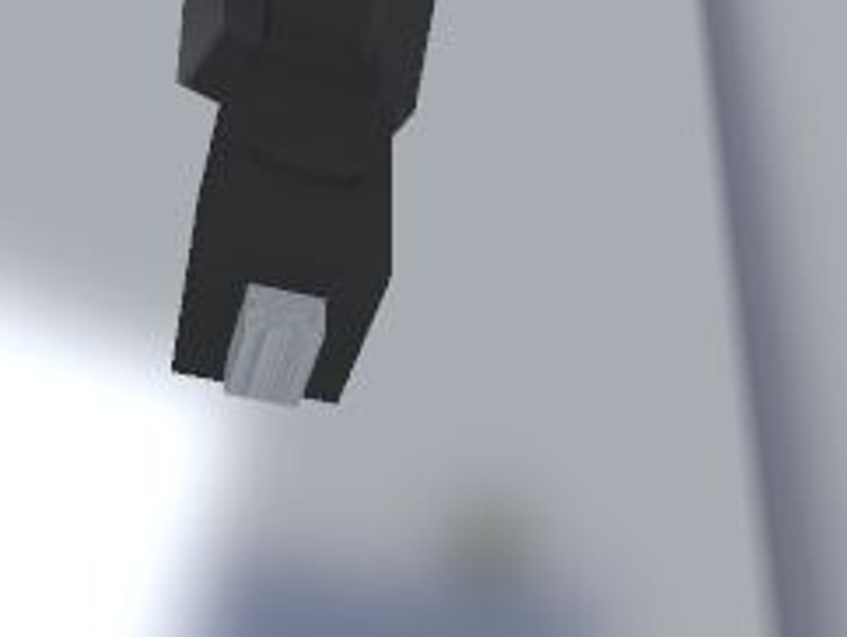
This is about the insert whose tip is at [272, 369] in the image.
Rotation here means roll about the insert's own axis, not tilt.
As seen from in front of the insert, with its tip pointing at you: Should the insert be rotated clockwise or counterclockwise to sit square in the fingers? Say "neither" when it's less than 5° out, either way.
Clockwise
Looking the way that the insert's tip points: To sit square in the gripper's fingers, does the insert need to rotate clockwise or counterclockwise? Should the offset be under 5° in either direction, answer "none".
Counterclockwise
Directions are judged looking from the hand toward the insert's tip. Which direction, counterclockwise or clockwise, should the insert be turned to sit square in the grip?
Counterclockwise
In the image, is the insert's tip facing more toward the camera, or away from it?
Toward
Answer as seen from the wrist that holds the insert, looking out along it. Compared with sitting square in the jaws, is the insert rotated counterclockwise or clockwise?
Clockwise
